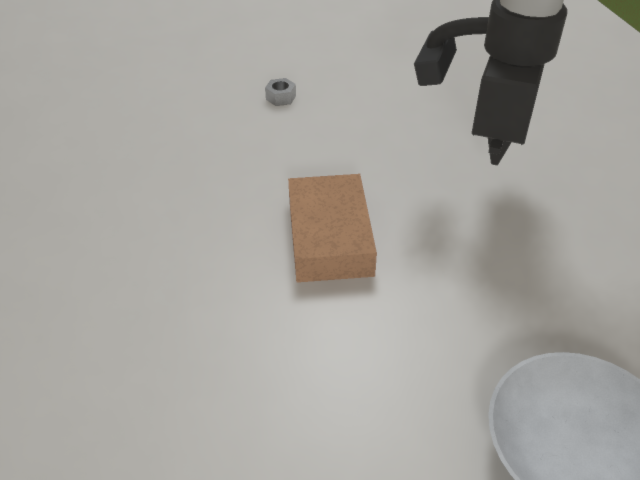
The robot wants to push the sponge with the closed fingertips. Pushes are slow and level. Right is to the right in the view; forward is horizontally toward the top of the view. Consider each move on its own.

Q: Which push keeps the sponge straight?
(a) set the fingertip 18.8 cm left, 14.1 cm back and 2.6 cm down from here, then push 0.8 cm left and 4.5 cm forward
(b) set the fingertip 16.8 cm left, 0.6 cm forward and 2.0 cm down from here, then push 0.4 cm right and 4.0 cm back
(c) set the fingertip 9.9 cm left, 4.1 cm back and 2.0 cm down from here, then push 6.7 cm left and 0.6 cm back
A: (b)

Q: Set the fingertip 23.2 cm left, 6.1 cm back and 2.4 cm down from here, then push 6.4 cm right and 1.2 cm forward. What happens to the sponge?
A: It slides, and turns clockwise by about 25° (seen from above).

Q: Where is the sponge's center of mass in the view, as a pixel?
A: (329, 225)

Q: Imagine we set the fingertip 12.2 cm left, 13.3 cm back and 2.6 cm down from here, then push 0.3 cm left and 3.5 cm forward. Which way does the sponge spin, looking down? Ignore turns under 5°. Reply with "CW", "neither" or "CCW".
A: CCW

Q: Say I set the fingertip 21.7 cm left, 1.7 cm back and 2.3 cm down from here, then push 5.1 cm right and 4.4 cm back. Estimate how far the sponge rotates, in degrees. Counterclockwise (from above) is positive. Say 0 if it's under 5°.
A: -20

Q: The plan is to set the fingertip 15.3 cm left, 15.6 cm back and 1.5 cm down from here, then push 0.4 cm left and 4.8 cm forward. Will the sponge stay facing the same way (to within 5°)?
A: Yes
